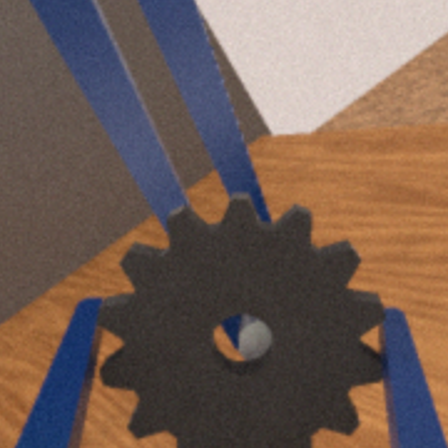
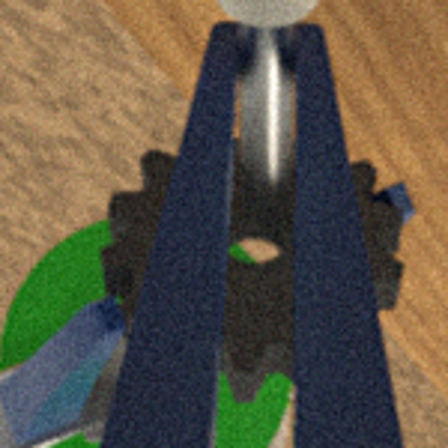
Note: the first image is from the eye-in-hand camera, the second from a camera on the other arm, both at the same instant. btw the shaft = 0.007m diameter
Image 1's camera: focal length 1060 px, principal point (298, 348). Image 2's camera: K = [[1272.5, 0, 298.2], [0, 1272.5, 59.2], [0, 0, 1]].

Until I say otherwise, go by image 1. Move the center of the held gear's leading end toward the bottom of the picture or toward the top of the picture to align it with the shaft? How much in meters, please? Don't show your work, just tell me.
0.0021 m down
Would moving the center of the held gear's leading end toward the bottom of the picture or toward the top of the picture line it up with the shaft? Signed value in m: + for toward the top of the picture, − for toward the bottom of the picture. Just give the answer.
-0.0021
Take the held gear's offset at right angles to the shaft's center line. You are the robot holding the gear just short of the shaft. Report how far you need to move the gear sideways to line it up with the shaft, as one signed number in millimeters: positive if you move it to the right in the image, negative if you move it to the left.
+2.7 mm
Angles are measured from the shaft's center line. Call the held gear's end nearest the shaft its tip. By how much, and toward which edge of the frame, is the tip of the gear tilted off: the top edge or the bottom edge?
3° toward the top edge
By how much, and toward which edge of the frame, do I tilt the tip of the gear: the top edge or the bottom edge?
3° toward the bottom edge
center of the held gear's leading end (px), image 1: (243, 332)
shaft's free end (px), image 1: (261, 344)
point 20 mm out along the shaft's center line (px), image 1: (261, 373)
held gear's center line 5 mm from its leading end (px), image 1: (242, 340)
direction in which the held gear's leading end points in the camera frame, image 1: [-0.03, -0.24, 0.97]
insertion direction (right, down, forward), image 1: [-0.03, -0.19, 0.98]
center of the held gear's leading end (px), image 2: (254, 234)
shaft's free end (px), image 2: (266, 208)
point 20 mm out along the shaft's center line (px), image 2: (265, 293)
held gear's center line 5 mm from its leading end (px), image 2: (253, 255)
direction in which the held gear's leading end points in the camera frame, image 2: [0.04, -0.67, -0.75]
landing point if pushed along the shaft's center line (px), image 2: (254, 226)
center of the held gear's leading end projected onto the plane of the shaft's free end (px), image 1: (243, 330)
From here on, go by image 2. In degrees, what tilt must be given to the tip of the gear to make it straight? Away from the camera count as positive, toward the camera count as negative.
+3°
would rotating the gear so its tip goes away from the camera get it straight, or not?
yes
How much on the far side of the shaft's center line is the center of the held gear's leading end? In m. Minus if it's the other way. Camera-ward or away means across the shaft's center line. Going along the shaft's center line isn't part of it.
-0.0030
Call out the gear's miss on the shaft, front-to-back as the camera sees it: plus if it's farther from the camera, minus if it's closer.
-3.0 mm
